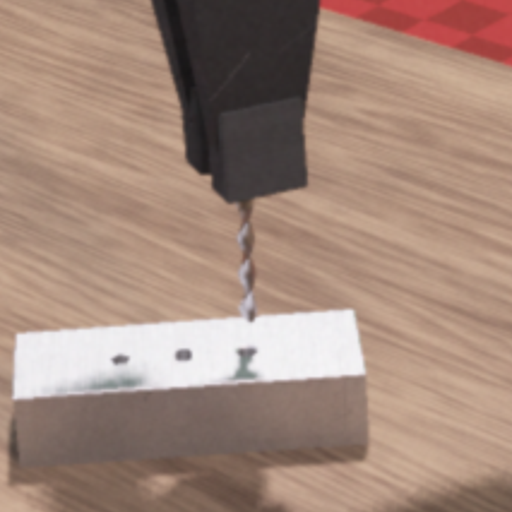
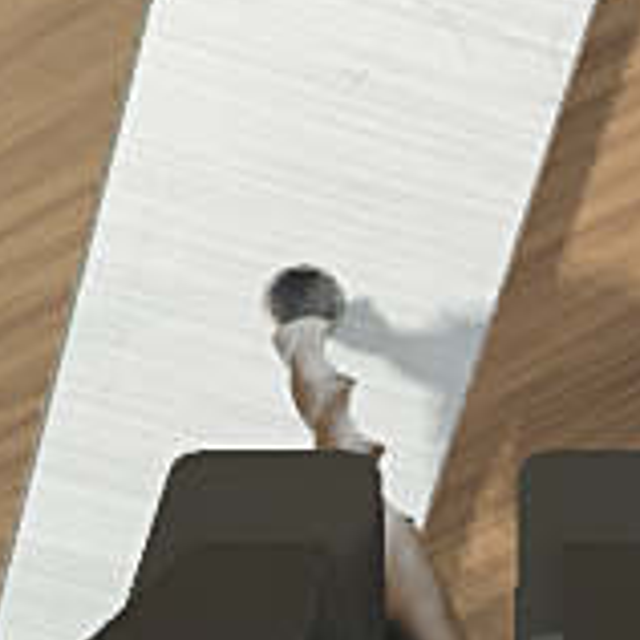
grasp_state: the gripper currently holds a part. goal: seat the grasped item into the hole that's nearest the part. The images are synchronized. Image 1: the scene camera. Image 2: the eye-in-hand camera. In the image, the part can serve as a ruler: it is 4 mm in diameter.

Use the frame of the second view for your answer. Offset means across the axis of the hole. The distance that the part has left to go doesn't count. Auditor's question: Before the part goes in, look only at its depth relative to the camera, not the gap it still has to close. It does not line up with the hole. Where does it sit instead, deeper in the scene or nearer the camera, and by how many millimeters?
Nearer the camera, 1 mm
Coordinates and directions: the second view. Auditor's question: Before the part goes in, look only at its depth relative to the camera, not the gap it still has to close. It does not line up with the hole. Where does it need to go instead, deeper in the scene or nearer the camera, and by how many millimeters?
Deeper in the scene, 1 mm
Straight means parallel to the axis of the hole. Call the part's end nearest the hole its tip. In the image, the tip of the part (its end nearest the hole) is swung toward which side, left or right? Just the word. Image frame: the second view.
left
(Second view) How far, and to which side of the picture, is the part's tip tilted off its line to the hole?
8° to the left
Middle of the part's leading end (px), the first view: (248, 318)
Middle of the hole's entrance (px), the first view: (246, 350)
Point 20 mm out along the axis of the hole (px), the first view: (241, 275)
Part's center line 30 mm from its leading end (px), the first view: (244, 214)
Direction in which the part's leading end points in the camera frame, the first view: [0.07, 0.86, 0.50]
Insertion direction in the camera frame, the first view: [0.09, 0.92, 0.38]
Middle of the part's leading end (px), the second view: (301, 332)
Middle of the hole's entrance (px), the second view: (303, 304)
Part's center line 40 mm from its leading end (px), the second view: (412, 612)
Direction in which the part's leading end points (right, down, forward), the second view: [-0.22, -0.48, 0.85]
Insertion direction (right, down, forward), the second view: [-0.08, -0.47, 0.88]
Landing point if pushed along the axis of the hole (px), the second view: (301, 290)
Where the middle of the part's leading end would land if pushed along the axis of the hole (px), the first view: (250, 349)
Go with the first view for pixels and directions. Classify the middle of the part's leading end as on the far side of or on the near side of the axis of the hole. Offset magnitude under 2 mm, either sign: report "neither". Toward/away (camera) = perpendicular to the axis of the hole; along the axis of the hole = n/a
neither
